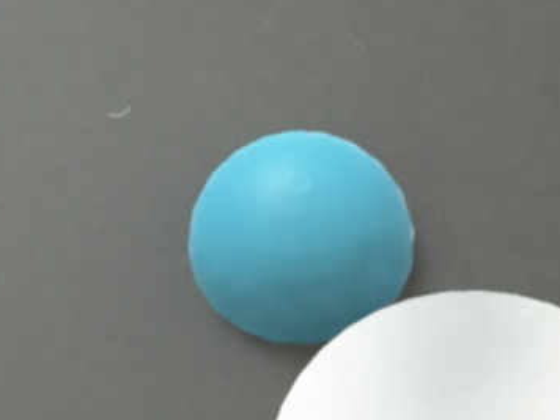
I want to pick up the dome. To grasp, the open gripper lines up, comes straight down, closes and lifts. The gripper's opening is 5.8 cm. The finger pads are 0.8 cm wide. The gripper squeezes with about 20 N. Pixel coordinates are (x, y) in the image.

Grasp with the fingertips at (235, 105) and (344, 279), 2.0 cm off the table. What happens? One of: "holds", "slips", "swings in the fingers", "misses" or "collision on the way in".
slips
